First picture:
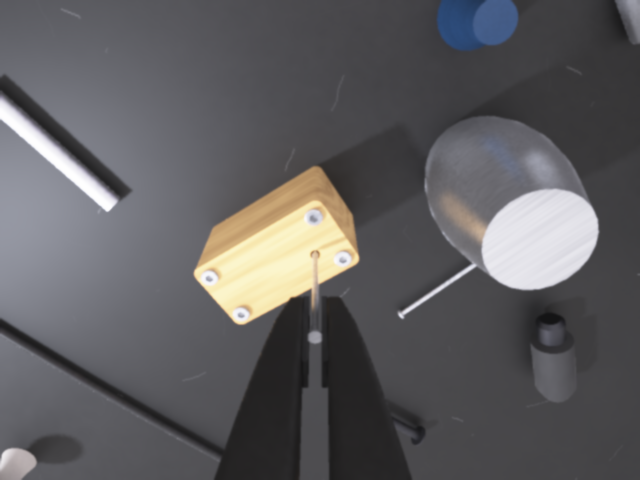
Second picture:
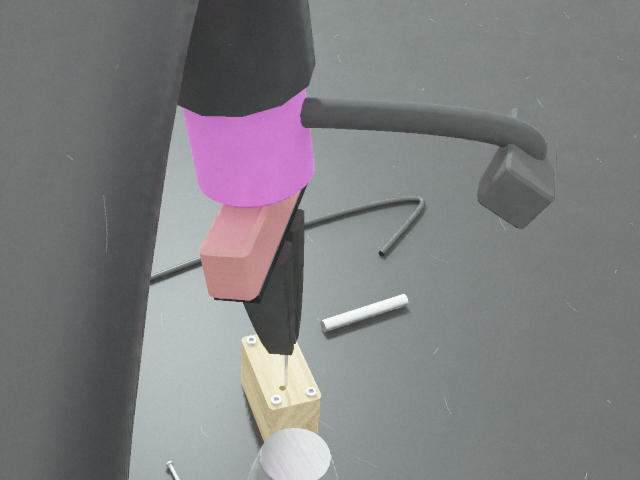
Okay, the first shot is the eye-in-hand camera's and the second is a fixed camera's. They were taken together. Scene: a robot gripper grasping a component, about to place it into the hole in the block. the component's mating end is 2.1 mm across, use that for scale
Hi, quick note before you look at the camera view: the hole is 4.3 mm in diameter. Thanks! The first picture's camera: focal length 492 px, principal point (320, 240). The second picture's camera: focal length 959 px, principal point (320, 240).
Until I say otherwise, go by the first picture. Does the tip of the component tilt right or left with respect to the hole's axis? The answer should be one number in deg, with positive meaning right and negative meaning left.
0
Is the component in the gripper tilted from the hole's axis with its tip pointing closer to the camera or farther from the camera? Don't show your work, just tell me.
Closer
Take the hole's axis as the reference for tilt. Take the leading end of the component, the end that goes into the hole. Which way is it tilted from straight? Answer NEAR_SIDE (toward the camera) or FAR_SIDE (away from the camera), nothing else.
NEAR_SIDE
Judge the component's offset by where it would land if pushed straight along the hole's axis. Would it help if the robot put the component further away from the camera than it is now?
Yes
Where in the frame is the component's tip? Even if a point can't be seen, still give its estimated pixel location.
(315, 250)
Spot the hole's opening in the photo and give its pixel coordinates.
(315, 254)
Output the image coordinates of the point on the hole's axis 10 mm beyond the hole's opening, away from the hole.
(315, 267)
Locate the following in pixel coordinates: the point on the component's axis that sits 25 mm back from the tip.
(315, 287)
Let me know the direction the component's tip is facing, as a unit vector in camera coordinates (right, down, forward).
[-0.01, -0.50, 0.87]
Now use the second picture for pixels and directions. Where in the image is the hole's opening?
(282, 388)
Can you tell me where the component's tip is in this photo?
(286, 388)
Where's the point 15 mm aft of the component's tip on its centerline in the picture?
(286, 371)
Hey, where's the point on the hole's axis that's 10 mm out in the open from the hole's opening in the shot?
(283, 376)
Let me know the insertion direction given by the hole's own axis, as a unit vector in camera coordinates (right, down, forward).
[-0.06, 0.77, 0.64]
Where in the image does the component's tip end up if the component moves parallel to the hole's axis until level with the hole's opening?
(286, 388)
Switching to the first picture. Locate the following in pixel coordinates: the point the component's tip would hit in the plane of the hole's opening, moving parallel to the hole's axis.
(315, 250)
